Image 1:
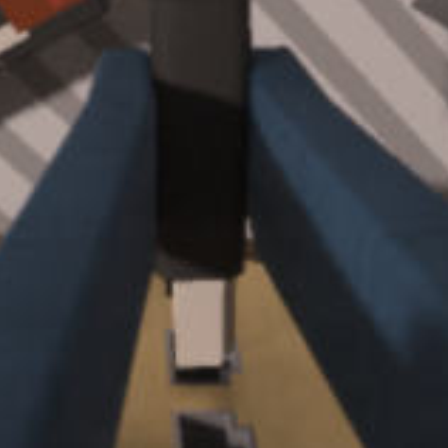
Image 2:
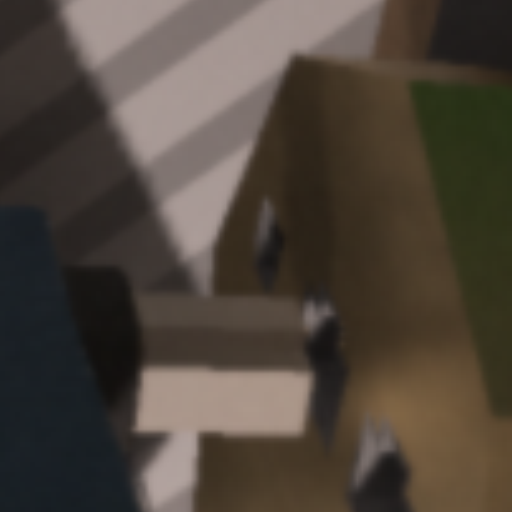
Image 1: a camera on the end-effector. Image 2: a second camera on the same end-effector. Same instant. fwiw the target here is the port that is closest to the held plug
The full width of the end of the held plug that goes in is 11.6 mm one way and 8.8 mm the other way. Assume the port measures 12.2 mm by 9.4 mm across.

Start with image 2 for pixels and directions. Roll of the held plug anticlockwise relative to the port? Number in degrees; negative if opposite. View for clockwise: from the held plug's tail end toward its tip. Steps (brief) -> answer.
Across its tip, its midline runs from [287, 405] to [301, 324]
Matched to the port, that would run from [287, 405] to [301, 324]
So it's rolled about 0°
So: 0
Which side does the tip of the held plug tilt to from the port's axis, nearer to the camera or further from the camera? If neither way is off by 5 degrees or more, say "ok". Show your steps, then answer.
Tip at [294, 365]
10 mm back along its center line: [183, 361]
If it were straight, that would be at [184, 359]
The difference has a component of 1.5 px further from the camera
At about 2.86 px/mm, that's 1.5 / 2.86 = 0.5 mm
Its tail end leans asin(0.5 / 10) = 3° that way, so its tip points nearer to the camera
So: ok
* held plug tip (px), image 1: [196, 344]
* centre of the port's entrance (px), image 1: [196, 357]
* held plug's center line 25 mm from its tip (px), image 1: [197, 195]
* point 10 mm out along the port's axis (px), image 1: [200, 301]
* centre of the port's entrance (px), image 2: [318, 366]
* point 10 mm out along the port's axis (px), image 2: [208, 360]
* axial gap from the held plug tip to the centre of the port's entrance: 2.1 mm
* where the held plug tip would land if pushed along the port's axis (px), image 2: [317, 366]
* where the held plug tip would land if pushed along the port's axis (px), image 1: [195, 356]
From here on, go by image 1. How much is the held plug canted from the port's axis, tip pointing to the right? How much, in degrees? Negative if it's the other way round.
+3
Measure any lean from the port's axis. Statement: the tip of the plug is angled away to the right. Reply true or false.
true
